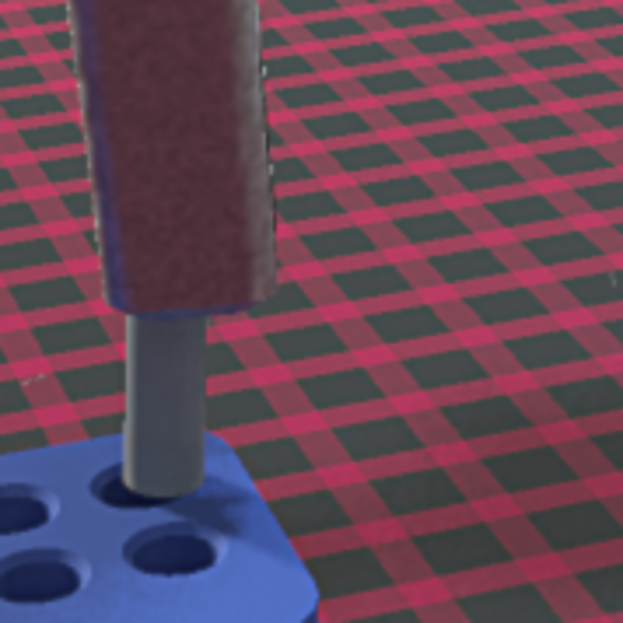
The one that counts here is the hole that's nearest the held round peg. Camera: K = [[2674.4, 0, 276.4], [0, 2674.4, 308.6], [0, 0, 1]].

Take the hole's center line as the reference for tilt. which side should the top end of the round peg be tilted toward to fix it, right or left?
left
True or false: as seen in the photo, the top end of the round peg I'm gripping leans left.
False
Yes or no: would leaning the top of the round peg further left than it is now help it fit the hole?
yes
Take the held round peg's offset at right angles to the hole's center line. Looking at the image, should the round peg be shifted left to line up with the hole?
Yes
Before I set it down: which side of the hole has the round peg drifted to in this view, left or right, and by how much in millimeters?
Right, 2 millimeters
